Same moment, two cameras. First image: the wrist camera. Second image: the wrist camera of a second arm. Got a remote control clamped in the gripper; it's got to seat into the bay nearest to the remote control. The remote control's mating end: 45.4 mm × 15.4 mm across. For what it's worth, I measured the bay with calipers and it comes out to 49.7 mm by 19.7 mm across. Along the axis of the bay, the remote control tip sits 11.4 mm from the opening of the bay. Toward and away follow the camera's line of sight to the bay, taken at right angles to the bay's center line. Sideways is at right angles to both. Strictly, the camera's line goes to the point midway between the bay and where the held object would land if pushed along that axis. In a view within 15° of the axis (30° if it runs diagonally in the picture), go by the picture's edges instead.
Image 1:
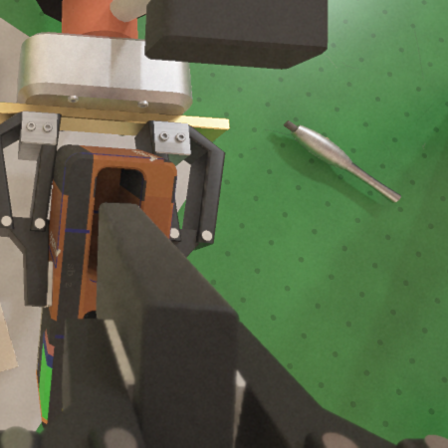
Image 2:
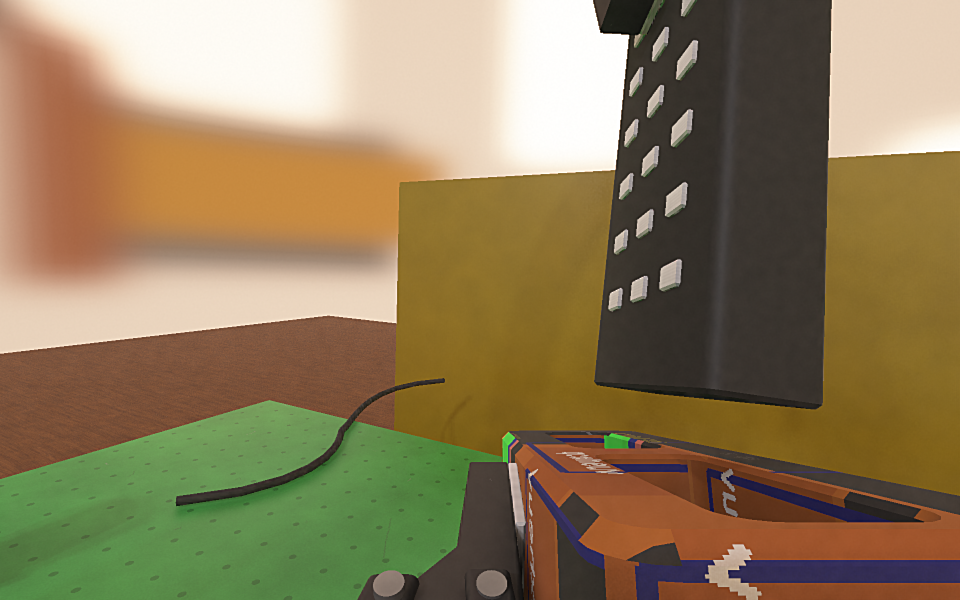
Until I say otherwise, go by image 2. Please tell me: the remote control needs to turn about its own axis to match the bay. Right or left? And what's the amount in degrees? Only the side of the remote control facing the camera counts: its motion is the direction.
3° left
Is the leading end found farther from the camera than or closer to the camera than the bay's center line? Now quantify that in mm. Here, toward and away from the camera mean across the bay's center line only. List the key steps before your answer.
Image 2: leading end at [677, 394], bay at [707, 474]
Image 1: leading end at [117, 260], bay at [115, 227]
Let g be the gap along the axis, d the offset away from image 2's camera, and s the offset to the right in image 2
s ≈ -3.2 mm
In image 2 it looks 12.6 mm out along the axis: 0.99 g + 0.14 d = 12.6
In image 1 it looks -8.1 mm across the axis (right is positive): -0.94 d - 0.33 s = -8.1
Solving: g = 11.3 mm, d = 9.7 mm
So: 9.7 mm farther
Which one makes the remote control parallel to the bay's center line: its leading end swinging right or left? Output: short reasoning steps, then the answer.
Leading end at [677, 394]
50 mm back along its center line: [696, 123]
If it were straight, that would be at [653, 128]
The difference has a component of 43.6 px right
At about 5.91 px/mm, that's 43.6 / 5.91 = 7.4 mm
Its rear end leans asin(7.4 / 50) = 9° that way, so its leading end points left
So: right
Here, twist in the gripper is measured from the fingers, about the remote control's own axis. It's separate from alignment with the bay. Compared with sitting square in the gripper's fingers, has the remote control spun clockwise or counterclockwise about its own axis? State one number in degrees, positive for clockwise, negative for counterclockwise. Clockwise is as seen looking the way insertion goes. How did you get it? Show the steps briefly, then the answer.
Across its leading end, its midline runs from [636, 388] to [717, 400]
Square in the fingers, that would run from [636, 388] to [717, 400]
So it's rolled about 0°
So: 0
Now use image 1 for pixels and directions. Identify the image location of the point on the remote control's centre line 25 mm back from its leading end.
[125, 281]
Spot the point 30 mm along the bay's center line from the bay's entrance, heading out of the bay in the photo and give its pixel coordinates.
[136, 251]
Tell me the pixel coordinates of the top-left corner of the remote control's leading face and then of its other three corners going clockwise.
[100, 203], [138, 205], [133, 316], [97, 314]
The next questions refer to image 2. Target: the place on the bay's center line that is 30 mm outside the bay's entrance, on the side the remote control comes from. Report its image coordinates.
[687, 272]
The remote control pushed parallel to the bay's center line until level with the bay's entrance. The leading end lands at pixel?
[683, 465]
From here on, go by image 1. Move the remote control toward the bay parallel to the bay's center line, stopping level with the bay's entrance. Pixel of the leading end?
[110, 251]
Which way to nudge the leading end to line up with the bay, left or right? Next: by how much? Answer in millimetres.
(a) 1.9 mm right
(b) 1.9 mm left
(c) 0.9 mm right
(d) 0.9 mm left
a
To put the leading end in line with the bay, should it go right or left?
right
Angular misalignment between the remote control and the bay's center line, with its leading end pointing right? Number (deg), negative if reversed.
8
